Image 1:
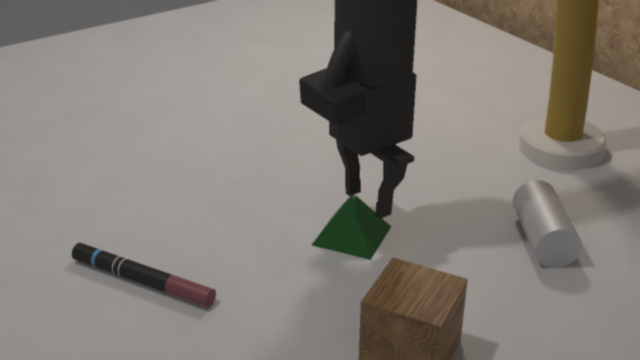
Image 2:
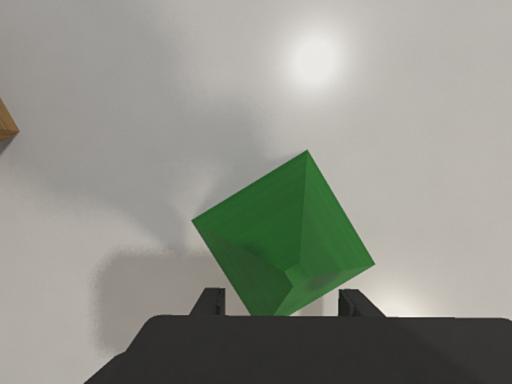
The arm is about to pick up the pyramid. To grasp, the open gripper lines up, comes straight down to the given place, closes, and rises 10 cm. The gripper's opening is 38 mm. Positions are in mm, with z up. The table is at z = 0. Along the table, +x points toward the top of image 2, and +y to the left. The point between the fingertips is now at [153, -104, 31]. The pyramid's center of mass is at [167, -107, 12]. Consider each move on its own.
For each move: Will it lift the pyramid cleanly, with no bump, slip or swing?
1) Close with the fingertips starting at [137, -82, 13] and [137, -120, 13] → No
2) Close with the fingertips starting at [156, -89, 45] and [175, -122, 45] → No
